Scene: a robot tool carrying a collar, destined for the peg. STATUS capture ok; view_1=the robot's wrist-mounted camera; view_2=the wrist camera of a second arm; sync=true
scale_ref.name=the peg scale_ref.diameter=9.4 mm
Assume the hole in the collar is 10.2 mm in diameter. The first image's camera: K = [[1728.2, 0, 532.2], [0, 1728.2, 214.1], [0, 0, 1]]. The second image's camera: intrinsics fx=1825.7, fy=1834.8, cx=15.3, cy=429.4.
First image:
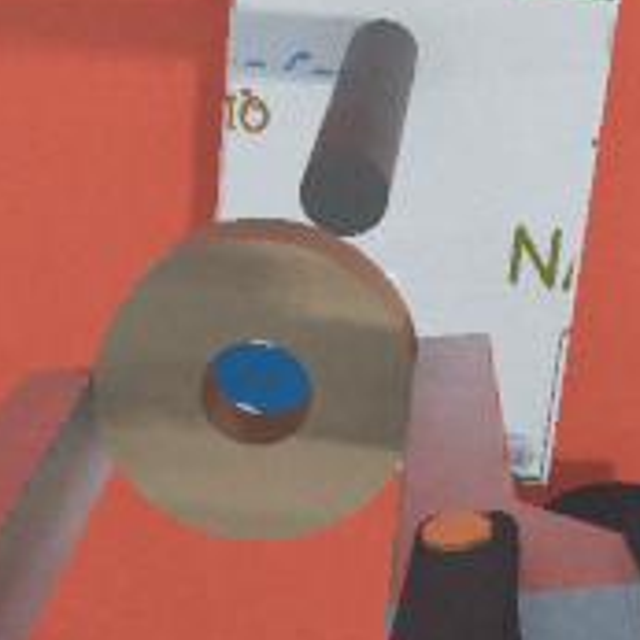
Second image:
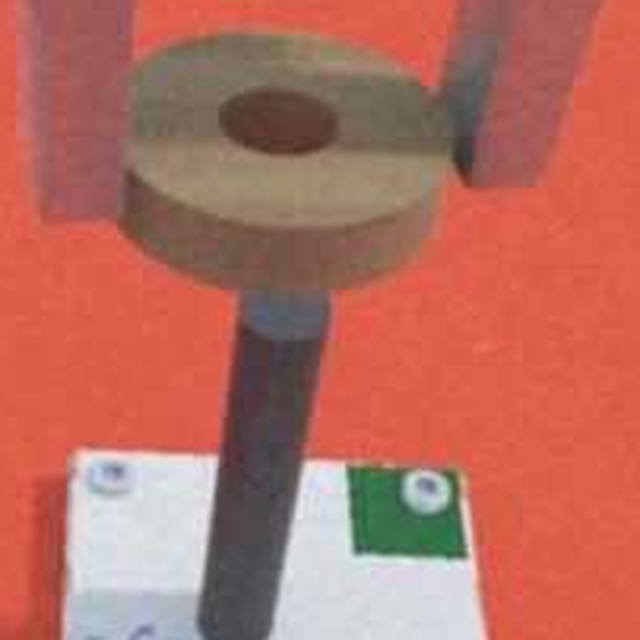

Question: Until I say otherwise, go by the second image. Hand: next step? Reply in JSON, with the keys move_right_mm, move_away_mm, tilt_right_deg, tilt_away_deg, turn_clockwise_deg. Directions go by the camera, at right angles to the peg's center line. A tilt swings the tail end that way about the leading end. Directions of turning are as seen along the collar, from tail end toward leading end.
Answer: {"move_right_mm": 3.1, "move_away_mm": 9.7, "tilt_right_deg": 0, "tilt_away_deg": -5, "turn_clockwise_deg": 0}
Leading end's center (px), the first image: x=266, y=364
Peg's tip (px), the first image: x=344, y=195
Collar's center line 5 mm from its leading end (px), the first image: x=259, y=384
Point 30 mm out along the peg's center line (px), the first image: x=311, y=314
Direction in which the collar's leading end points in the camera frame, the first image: [-0.02, -0.28, 0.96]
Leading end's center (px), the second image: x=269, y=192
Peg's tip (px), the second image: x=285, y=307
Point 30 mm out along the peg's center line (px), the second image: x=325, y=61
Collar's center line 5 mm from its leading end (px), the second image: x=275, y=144
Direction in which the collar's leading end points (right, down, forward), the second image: [-0.02, 0.72, 0.69]
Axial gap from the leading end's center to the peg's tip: 23 mm
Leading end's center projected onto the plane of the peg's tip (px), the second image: x=243, y=372
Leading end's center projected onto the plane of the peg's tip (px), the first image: x=295, y=269

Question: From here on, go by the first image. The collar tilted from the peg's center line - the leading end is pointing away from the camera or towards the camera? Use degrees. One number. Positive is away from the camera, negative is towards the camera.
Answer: +5

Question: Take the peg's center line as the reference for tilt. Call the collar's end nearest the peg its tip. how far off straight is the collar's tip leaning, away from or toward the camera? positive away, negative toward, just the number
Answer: +5°

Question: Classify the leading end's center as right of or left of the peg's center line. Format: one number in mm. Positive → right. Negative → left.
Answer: -3

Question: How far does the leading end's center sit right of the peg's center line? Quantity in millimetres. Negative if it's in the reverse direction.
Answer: -3
